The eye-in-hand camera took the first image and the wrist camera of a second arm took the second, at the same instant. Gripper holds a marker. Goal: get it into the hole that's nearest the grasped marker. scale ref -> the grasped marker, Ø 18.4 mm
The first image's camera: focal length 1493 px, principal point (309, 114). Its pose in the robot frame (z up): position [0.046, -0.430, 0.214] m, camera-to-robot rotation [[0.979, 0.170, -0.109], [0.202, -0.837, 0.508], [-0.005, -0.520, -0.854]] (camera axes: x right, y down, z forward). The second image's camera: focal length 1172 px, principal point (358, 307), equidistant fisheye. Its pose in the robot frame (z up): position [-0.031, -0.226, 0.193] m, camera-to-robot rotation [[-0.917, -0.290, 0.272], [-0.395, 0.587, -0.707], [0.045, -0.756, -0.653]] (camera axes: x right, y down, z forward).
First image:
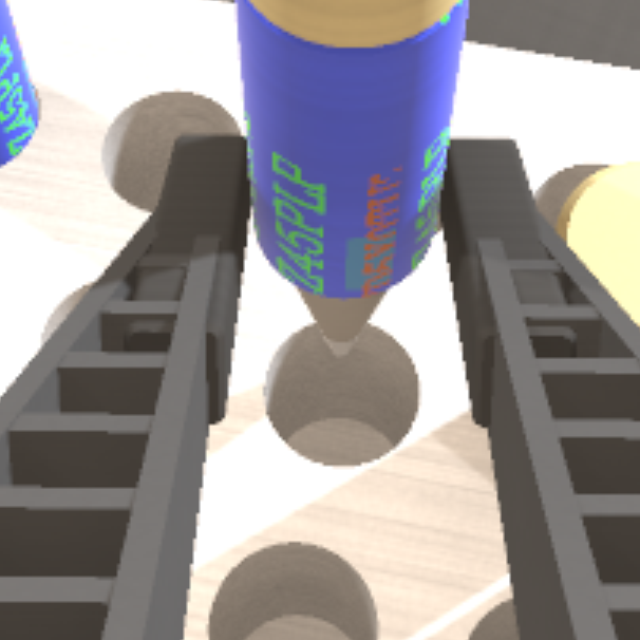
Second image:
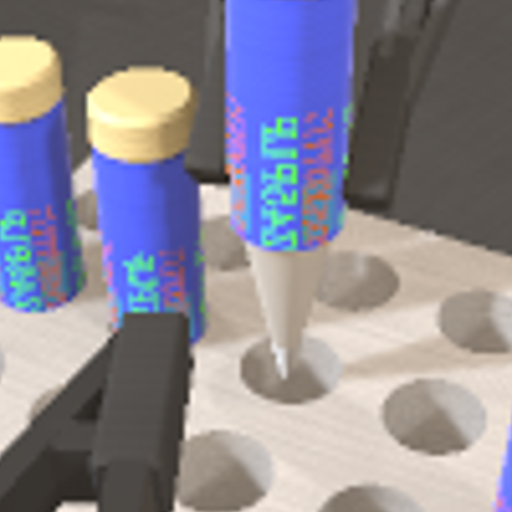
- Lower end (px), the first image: (340, 349)
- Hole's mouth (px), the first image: (341, 390)
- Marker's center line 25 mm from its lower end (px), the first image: (343, 258)
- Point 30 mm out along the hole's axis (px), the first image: (345, 285)
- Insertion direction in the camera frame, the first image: [0.01, 0.52, 0.85]
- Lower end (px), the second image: (286, 374)
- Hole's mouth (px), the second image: (291, 367)
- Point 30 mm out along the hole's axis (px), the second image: (292, 237)
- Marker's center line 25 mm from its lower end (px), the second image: (287, 265)
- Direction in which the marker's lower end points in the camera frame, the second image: [-0.05, 0.76, 0.65]
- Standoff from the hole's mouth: 2 mm
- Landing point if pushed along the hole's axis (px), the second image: (286, 383)
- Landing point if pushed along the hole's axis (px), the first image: (339, 357)
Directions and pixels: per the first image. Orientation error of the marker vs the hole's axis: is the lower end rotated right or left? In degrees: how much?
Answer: 0.0°
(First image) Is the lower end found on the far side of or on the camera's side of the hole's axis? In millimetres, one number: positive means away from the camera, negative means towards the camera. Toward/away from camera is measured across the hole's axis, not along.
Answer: +4
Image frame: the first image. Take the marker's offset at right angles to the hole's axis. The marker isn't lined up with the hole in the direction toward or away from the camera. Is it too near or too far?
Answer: Too far
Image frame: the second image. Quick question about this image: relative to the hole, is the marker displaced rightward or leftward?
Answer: It's displaced leftward.
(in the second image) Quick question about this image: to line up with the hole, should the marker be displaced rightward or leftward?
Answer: It should be displaced rightward.
